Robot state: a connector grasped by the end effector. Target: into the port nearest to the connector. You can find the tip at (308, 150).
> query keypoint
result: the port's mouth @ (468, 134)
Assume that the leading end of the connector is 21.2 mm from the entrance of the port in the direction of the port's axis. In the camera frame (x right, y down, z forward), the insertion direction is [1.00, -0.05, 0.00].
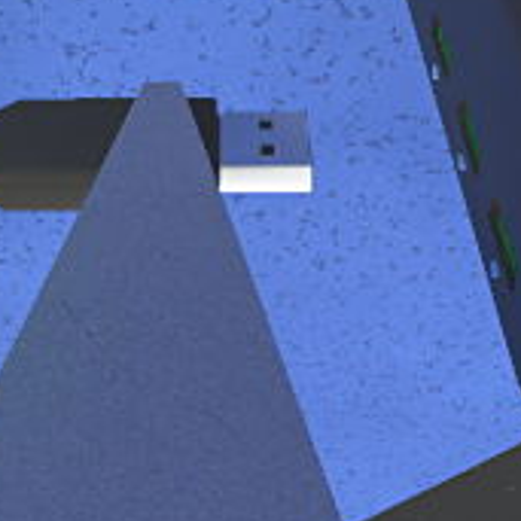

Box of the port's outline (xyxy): [456, 89, 481, 180]
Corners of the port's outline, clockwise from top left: (460, 89), (481, 154), (476, 180), (456, 115)
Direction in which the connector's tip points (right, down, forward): [1.00, -0.01, -0.02]
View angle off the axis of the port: 75.5 deg
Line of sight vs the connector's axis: 84.9 deg
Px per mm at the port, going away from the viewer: 1.9
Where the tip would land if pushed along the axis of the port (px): (468, 143)

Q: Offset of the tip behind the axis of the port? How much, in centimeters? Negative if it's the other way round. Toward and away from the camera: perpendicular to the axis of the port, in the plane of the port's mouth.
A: 0.0

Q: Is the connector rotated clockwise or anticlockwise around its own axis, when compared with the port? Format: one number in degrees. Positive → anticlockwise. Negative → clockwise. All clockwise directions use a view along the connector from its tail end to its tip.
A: 7.1

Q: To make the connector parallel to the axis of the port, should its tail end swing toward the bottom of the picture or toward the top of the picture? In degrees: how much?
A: 2.1 deg down
